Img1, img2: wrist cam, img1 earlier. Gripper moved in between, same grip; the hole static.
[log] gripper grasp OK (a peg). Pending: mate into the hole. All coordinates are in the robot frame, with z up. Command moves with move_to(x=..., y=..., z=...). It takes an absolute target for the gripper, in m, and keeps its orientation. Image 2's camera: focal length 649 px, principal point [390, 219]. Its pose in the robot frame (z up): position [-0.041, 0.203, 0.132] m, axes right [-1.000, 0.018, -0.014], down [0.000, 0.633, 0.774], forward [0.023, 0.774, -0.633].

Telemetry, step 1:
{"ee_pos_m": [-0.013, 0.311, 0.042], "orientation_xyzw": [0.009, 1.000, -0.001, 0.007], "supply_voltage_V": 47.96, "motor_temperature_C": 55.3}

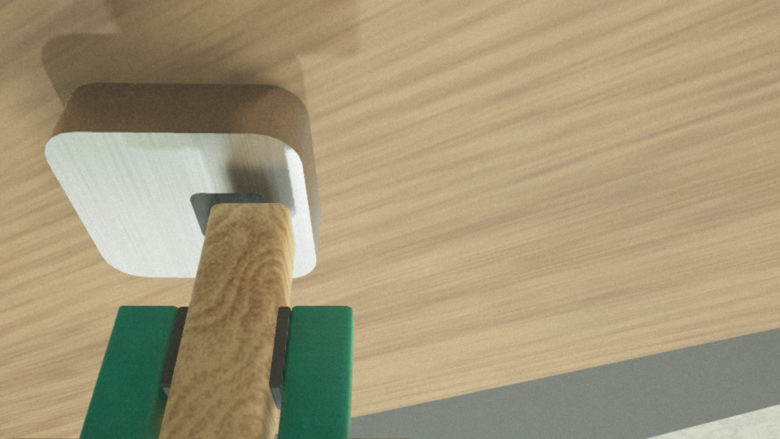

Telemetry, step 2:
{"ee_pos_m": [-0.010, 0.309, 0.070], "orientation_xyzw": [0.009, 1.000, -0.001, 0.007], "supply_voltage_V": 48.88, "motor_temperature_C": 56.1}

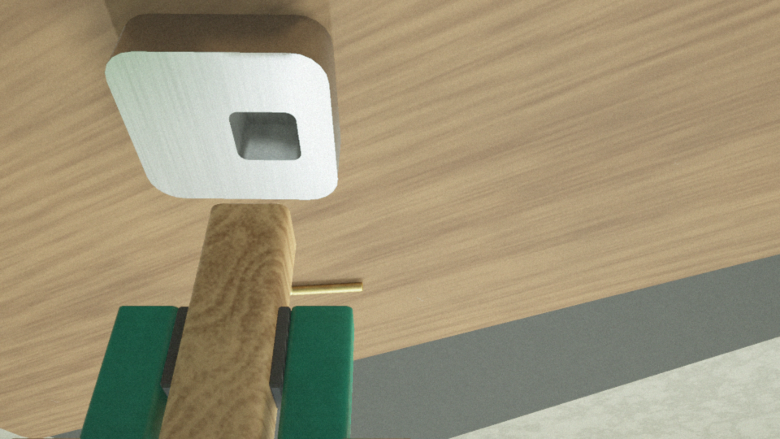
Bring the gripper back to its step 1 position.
move_to(x=-0.013, y=0.311, z=0.042)
